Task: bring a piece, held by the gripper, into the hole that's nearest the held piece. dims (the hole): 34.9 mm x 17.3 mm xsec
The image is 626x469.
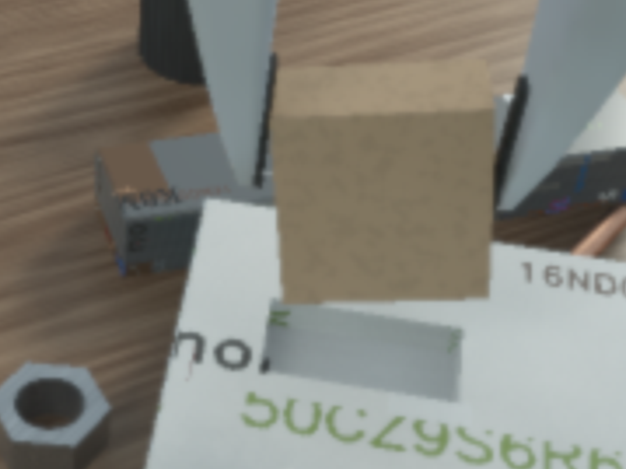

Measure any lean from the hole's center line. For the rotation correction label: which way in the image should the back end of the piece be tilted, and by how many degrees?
Right, 11°

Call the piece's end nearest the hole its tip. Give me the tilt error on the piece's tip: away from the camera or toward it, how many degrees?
Toward the camera, 10°

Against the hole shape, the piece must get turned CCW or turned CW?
CW

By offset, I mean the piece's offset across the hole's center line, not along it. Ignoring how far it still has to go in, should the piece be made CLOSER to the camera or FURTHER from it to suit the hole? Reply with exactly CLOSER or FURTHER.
CLOSER

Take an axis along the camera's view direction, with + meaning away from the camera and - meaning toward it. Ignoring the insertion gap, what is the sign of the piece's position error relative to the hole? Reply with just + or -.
+

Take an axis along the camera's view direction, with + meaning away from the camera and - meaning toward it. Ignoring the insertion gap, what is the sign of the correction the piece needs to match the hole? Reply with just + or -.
-
